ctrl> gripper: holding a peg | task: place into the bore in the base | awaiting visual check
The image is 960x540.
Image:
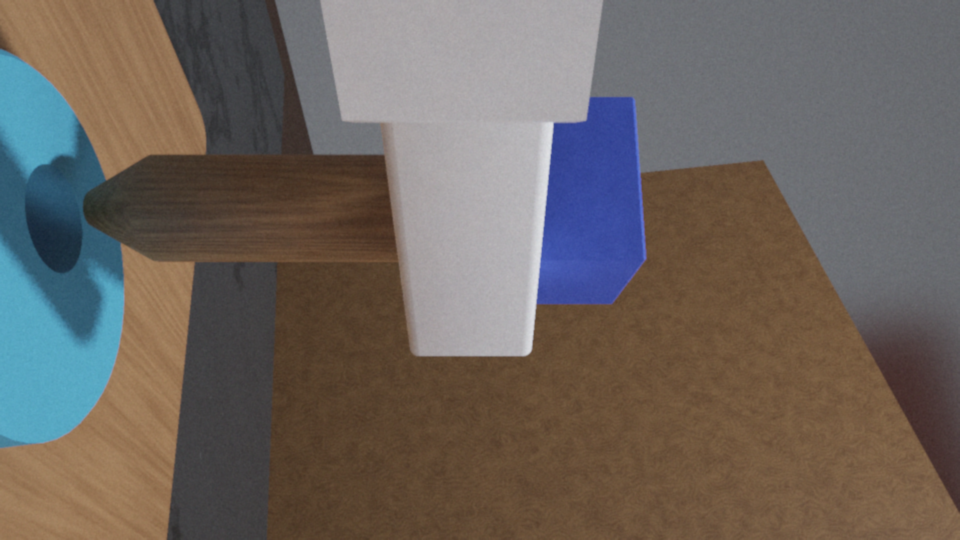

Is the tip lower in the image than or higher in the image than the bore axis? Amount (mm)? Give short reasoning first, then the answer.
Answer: Tip at (92, 208), bore at (55, 219)
Gap along the axis ≈ 6.9 mm
Pushed straight in, it lands at (59, 211)
Its miss has a component of 6.9 px up in the image
Scale that way ≈ 4.78 px/mm
Offset = 6.9 / 4.78 = 1.4 mm
Final answer: higher, 1.4 mm
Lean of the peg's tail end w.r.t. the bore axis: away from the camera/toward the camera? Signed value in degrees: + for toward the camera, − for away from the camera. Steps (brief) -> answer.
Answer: If it were straight, the peg would be seen about 67° from end-on
It's seen about 61° from end-on
Its tail end leans 67 - 61 = 6° toward the camera, so its tip points away from the camera
Final answer: +6
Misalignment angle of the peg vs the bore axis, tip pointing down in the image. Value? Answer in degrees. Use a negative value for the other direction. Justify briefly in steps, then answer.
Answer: Tip at (92, 208)
50 mm back along its center line: (326, 208)
If it were straight, that would be at (328, 184)
The difference has a component of 23.1 px down in the image
At about 4.64 px/mm, that's 23.1 / 4.64 = 5.0 mm
Its tail end leans asin(5.0 / 50) = 6° that way, so its tip points up in the image
Final answer: -6
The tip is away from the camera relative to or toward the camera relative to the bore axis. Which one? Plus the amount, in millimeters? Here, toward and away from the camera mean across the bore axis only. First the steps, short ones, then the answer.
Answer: Tip at (92, 208), bore at (55, 219)
Gap along the axis ≈ 6.9 mm
Pushed straight in, it lands at (59, 211)
Its miss has a component of 4.9 px away from the camera
Scale that way ≈ 2.31 px/mm
Offset = 4.9 / 2.31 = 2.1 mm
Final answer: away, 2.1 mm
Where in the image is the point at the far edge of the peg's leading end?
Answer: (102, 207)
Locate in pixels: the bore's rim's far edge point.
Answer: (80, 216)
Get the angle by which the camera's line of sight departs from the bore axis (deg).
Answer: 65 degrees
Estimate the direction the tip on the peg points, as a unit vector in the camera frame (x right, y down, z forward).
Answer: [-1.00, 0.00, 0.00]
